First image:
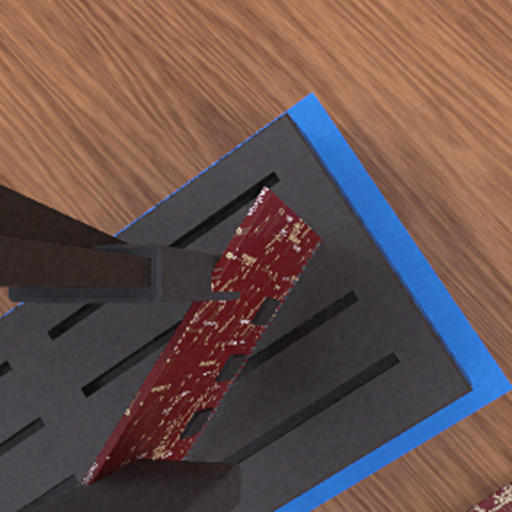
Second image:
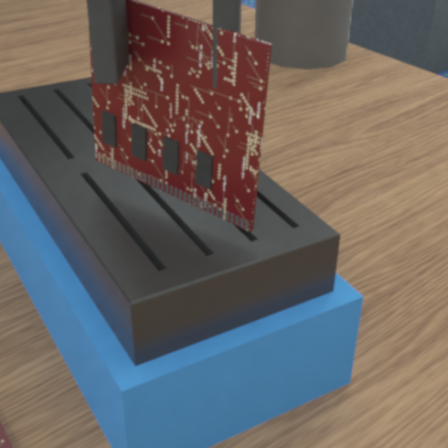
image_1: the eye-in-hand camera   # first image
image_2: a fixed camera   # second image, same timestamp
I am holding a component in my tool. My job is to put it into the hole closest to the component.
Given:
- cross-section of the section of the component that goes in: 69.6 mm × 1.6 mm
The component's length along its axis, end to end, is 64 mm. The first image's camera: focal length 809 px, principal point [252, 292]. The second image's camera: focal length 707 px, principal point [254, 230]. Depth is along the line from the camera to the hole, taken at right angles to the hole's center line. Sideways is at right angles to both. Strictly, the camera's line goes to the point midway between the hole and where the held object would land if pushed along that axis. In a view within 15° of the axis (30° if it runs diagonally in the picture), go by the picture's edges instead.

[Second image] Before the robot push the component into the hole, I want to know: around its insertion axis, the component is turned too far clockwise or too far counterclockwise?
Too far counterclockwise
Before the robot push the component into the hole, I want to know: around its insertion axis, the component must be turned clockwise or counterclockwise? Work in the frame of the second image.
Clockwise
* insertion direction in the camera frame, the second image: [-0.03, 0.83, 0.55]
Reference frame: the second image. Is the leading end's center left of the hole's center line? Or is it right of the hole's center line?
right
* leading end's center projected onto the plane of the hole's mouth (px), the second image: [170, 210]
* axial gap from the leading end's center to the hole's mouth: 6.8 mm
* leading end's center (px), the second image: [170, 193]
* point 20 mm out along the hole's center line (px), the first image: [209, 385]
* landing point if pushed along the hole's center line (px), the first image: [246, 363]
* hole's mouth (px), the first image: [232, 375]
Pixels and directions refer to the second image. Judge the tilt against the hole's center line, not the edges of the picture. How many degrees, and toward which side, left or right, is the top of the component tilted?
3 degrees, right
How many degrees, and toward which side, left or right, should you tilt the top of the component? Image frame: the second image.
3 degrees, left
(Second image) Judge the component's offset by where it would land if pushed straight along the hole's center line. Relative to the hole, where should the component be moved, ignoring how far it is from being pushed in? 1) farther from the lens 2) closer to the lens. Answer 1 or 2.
1
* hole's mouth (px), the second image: [163, 204]
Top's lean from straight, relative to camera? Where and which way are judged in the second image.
2° toward the camera.
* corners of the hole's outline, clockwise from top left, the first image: [115, 445], [351, 290], [358, 300], [121, 455]
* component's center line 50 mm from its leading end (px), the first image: [176, 377]
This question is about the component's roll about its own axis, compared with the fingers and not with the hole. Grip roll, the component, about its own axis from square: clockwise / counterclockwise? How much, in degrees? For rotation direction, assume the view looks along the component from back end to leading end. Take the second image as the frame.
clockwise, 32°
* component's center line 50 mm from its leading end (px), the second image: [172, 57]
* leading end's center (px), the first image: [239, 366]
